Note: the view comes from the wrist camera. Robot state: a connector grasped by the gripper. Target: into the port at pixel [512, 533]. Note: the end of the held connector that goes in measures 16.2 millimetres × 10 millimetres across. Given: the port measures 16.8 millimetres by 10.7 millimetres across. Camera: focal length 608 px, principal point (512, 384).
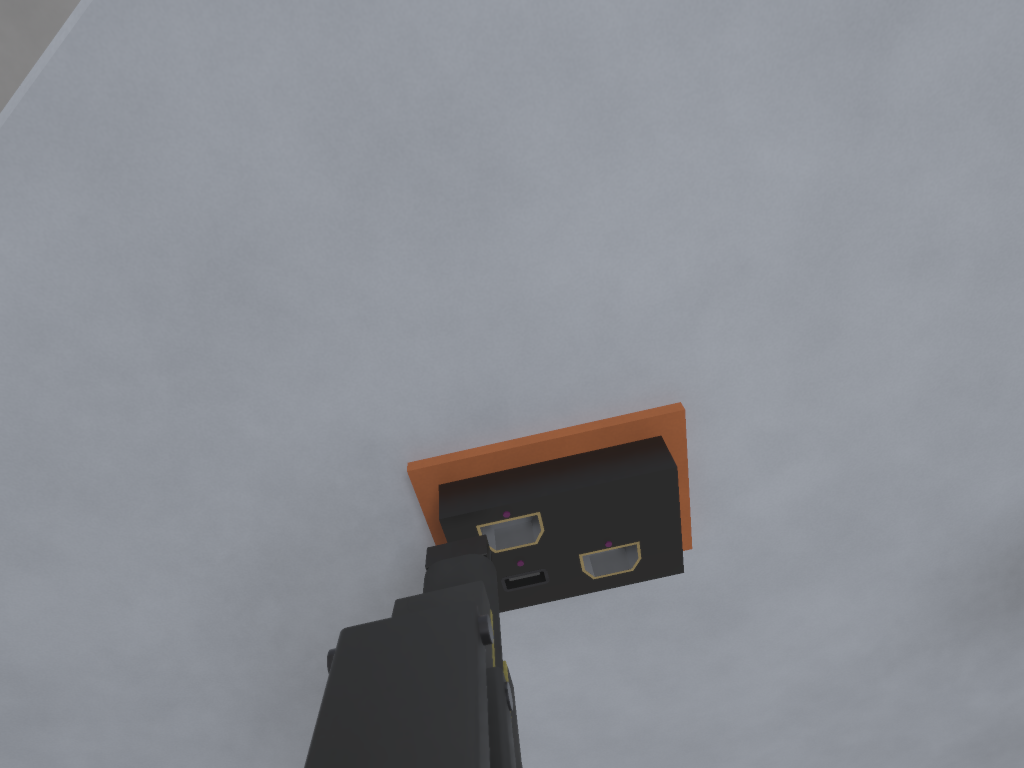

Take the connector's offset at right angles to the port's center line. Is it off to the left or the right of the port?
left
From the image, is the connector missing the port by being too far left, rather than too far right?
Yes
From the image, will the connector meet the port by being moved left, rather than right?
No
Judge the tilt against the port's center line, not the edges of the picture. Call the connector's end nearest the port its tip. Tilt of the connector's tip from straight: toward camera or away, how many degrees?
Away, 11°
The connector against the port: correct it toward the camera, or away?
away
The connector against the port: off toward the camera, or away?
toward the camera
